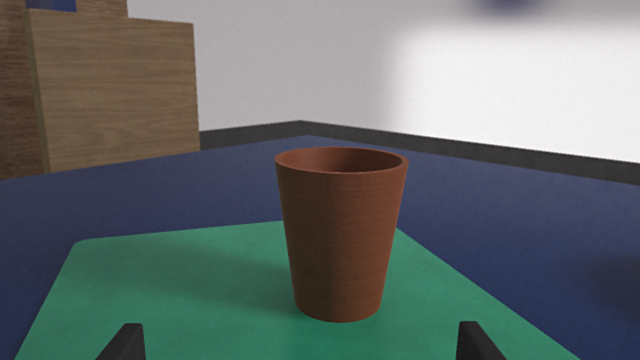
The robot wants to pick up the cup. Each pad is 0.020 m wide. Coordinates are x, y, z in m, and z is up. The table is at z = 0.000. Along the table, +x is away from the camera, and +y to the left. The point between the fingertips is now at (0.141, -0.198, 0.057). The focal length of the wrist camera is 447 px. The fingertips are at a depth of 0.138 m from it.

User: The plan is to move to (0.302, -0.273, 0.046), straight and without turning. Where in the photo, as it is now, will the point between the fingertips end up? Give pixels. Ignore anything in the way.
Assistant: (425, 217)

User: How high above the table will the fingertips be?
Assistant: 0.046 m

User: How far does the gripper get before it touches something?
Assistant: About 0.117 m
